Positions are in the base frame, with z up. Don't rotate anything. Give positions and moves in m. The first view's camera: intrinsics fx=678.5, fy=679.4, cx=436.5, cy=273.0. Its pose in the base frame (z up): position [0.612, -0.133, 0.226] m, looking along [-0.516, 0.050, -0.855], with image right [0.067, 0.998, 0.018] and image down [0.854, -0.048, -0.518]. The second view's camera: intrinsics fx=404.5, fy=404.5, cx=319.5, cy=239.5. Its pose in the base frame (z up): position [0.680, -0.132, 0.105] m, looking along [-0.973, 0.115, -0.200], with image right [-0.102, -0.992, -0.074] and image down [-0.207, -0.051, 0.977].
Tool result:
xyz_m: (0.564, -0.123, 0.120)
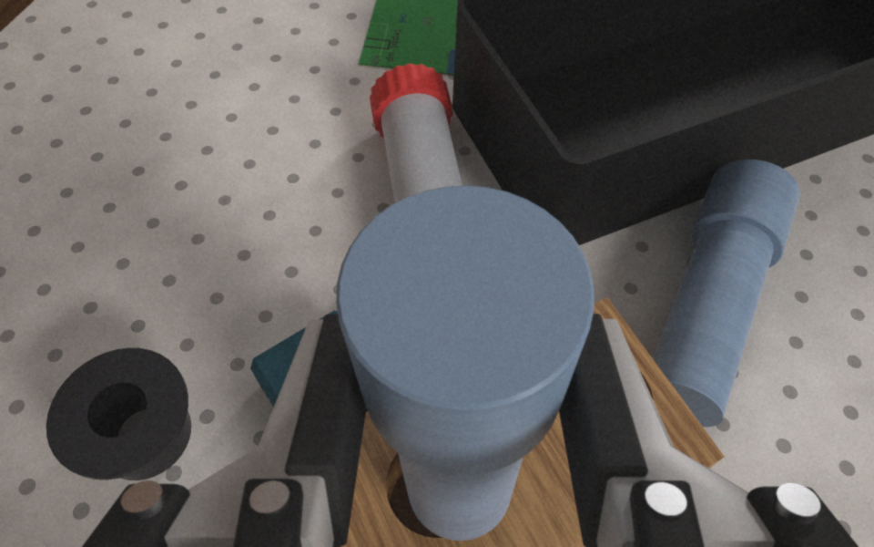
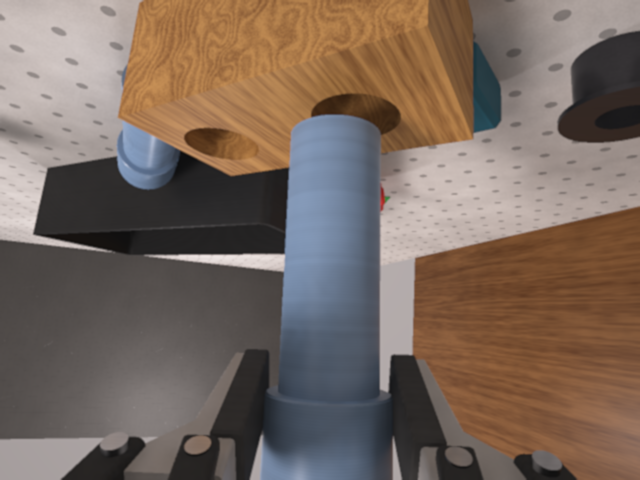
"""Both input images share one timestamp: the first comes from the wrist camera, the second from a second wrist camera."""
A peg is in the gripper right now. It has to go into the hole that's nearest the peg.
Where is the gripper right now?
(0.564, -0.123, 0.120)
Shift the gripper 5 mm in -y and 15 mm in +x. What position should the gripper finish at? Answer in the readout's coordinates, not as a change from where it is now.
(0.579, -0.128, 0.120)
